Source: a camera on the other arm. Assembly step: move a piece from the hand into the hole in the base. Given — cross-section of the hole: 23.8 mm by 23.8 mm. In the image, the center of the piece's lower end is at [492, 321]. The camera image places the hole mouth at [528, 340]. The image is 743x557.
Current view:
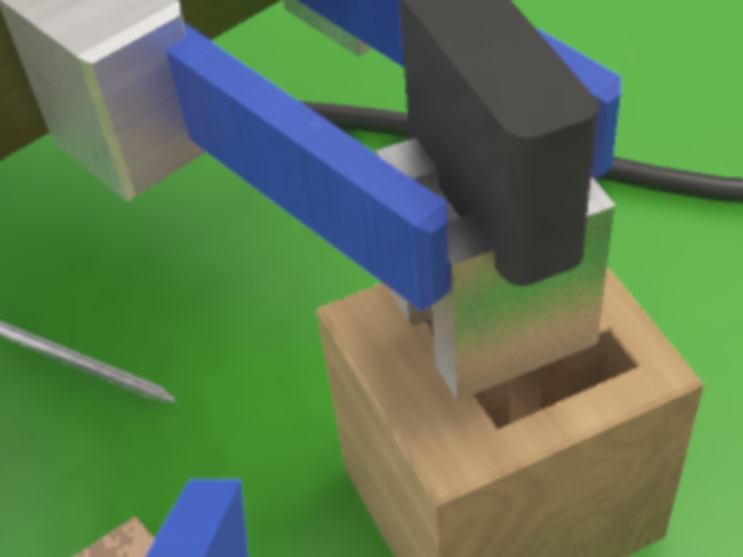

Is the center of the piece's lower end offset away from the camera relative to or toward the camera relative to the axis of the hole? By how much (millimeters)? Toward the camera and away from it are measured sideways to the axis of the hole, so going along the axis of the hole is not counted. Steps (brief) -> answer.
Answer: Lower end at [492, 321], hole at [528, 340]
Gap along the axis ≈ 7.3 mm
Pushed straight in, it lands at [491, 353]
Its miss has a component of 13.9 px toward the camera
Scale that way ≈ 5.16 px/mm
Offset = 13.9 / 5.16 = 2.7 mm
Final answer: Toward, 2.7 mm

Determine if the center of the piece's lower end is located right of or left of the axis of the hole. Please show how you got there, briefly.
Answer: Lower end at [492, 321], hole at [528, 340]
Gap along the axis ≈ 7.3 mm
Pushed straight in, it lands at [491, 353]
Its miss has a component of 36.7 px left
Scale that way ≈ 6.67 px/mm
Offset = 36.7 / 6.67 = 5.5 mm
Final answer: Left

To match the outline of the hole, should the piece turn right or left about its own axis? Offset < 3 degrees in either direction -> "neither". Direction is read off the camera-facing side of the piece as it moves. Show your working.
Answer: Across its lower end, its midline runs from [425, 346] to [556, 296]
Matched to the hole, that would run from [426, 348] to [555, 295]
So it's rolled about 1° left
Final answer: neither

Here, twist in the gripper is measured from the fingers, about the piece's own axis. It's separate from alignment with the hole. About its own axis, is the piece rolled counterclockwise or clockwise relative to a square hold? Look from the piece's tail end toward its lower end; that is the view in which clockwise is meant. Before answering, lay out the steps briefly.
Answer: Across its lower end, its midline runs from [425, 346] to [556, 296]
Square in the fingers, that would run from [440, 362] to [540, 282]
So it's rolled about 20° clockwise
Final answer: Clockwise

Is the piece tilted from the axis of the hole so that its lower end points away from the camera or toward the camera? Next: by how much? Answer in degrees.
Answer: 0 degrees

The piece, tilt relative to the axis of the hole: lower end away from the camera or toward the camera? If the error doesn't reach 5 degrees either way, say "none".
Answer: none

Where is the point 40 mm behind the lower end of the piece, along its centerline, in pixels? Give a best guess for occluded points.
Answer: [493, 94]

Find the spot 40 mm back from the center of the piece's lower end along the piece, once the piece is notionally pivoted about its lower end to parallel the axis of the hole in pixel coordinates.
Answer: [493, 94]
